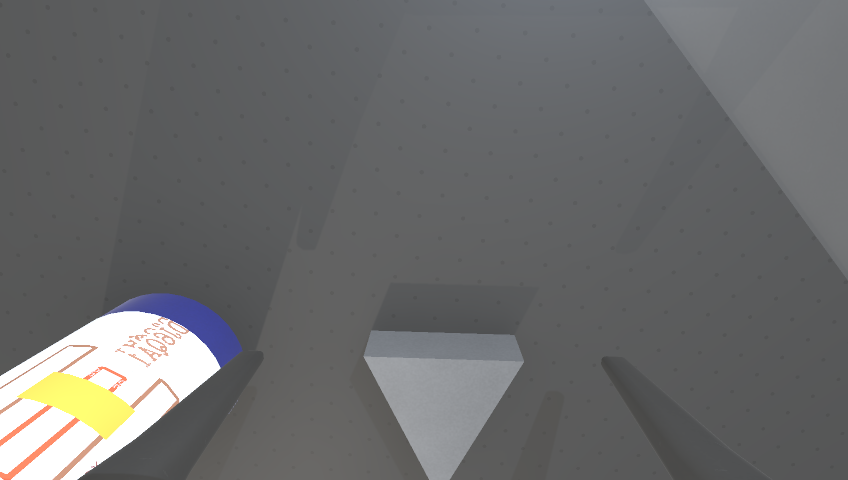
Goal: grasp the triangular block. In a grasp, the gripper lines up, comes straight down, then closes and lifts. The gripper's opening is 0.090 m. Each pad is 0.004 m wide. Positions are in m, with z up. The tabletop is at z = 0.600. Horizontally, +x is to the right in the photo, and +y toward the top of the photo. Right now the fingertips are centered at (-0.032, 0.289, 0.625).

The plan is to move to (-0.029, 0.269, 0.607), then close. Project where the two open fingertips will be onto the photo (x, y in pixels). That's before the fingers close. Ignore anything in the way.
(299, 386) and (585, 391)

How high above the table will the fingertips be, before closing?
0.007 m

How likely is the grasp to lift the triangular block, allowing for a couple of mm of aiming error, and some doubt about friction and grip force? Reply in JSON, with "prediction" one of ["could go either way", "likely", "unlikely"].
{"prediction": "likely"}
